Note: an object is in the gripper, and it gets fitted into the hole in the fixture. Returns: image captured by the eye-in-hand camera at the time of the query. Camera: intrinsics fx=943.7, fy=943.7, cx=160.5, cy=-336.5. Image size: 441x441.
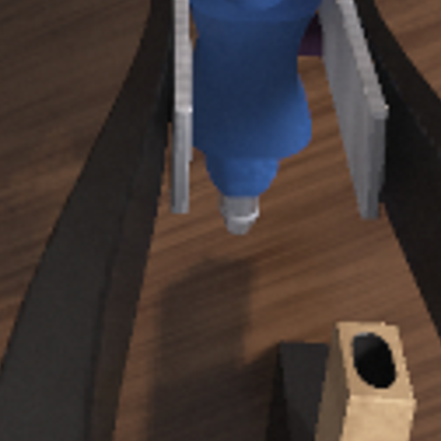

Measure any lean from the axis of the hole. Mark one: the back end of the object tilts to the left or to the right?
left
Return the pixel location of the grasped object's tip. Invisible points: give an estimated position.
(237, 222)
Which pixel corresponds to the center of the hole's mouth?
(373, 359)
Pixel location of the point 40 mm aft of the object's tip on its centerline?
(247, 19)
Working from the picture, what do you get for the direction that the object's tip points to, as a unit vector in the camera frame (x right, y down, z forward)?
[-0.02, 0.97, 0.24]
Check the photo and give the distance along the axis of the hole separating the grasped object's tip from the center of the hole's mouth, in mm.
28 mm
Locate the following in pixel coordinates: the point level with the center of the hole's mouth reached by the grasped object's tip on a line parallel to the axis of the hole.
(221, 345)
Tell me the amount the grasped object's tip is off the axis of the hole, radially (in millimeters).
28 mm
